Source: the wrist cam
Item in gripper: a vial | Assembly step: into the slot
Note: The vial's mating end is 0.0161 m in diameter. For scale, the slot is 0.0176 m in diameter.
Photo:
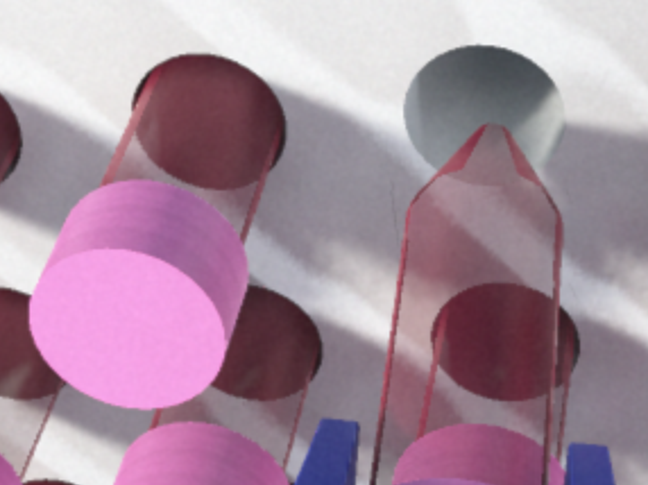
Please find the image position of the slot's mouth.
(484, 116)

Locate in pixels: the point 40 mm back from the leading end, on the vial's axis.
(466, 411)

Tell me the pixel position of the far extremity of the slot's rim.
(471, 183)

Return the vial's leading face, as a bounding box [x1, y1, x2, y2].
[474, 123, 511, 152]

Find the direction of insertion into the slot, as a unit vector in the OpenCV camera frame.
[0.14, -0.63, 0.76]

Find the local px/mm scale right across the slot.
9.3

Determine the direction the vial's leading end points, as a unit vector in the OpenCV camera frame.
[0.10, -0.73, 0.68]

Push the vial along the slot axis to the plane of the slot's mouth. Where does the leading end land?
(496, 119)

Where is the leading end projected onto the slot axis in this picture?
(480, 135)

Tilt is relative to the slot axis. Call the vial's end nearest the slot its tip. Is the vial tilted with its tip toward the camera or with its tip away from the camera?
It's tilted 7° with its tip toward the camera.

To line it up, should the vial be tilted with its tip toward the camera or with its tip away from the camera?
Tilt it 7° with its tip away from the camera.

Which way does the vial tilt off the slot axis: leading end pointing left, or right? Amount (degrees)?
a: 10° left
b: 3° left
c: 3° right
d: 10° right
b

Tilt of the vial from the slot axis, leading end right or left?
Left

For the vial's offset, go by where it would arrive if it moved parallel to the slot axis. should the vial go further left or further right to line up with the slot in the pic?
further left

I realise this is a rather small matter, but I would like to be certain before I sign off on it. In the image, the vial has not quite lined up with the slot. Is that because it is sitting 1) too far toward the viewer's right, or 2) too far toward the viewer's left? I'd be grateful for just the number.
1

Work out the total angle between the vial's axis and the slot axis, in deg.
8°

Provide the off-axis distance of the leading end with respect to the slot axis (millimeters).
1.4 mm
